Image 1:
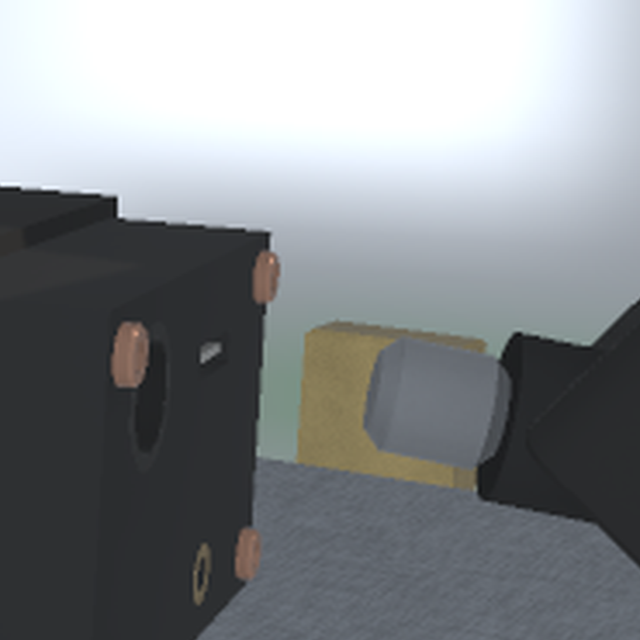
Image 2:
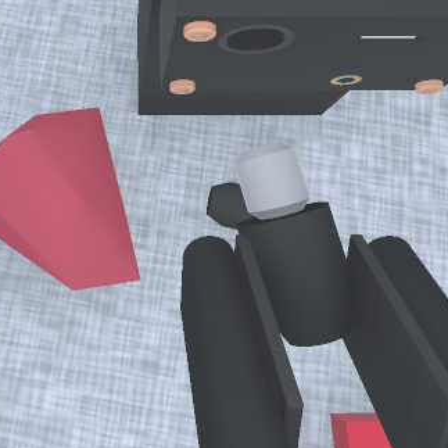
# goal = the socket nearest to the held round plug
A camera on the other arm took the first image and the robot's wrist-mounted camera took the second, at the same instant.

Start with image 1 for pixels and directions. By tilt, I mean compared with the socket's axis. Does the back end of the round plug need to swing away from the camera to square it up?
No
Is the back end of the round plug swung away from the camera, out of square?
Yes
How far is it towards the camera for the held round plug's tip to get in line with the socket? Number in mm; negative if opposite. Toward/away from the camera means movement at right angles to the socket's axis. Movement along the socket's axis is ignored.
-2
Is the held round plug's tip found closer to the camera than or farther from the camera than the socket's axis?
closer
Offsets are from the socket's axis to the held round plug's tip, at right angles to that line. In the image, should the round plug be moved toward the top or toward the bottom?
Bottom
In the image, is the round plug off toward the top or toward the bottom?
Top
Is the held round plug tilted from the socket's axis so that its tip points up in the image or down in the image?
up
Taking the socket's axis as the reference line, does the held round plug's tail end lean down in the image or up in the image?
down
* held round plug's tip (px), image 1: (372, 390)
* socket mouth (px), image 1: (151, 396)
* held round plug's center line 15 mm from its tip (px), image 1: (508, 418)
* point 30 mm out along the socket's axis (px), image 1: (416, 425)
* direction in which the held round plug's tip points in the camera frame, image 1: [-0.98, -0.20, -0.01]
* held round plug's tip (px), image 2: (261, 146)
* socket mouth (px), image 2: (255, 40)
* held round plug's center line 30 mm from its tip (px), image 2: (306, 294)
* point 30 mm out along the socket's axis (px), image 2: (266, 172)
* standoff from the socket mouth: 25 mm
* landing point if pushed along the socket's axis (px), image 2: (252, 33)
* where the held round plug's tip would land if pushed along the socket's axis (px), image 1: (149, 366)
